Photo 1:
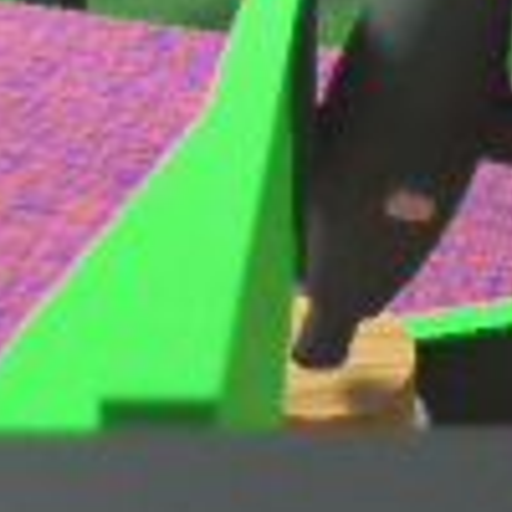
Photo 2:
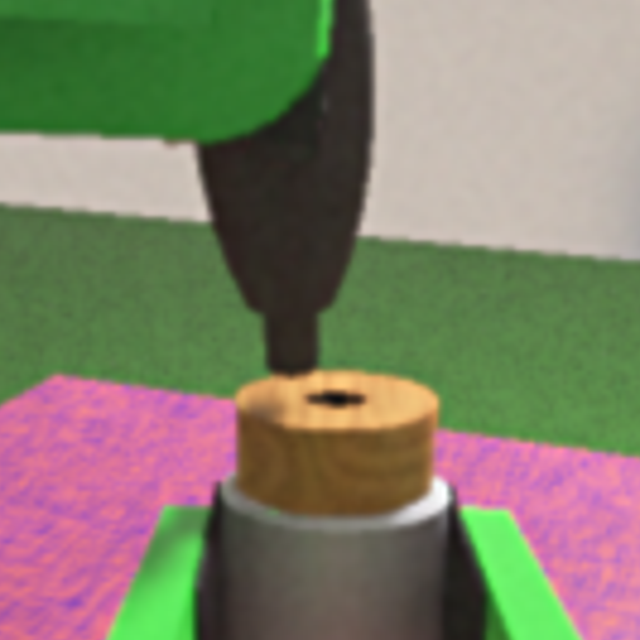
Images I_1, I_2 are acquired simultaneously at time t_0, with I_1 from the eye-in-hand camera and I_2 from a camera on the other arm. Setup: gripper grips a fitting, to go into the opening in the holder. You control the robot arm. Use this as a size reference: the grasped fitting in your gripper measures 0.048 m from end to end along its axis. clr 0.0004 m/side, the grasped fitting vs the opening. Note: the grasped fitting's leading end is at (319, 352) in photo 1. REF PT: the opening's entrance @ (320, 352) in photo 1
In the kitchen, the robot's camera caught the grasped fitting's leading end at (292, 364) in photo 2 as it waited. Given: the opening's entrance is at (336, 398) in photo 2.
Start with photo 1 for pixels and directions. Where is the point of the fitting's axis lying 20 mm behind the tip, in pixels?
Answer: (378, 191)

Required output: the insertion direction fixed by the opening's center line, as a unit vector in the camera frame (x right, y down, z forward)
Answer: [0.01, 0.94, 0.34]

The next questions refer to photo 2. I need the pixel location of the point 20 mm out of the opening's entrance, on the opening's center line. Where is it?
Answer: (339, 195)

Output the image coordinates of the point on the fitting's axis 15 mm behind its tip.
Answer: (287, 227)

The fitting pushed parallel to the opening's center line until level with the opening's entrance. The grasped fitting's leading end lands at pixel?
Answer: (292, 397)

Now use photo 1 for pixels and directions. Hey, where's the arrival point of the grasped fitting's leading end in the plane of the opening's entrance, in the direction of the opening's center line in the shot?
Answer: (320, 379)

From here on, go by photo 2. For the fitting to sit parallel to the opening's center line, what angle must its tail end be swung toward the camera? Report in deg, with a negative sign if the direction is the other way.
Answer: -18

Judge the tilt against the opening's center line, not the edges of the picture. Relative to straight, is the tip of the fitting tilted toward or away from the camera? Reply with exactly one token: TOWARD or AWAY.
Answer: AWAY

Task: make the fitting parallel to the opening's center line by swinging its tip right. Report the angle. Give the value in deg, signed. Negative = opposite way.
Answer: -2

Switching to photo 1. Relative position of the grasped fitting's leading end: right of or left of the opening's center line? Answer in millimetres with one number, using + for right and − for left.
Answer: 0
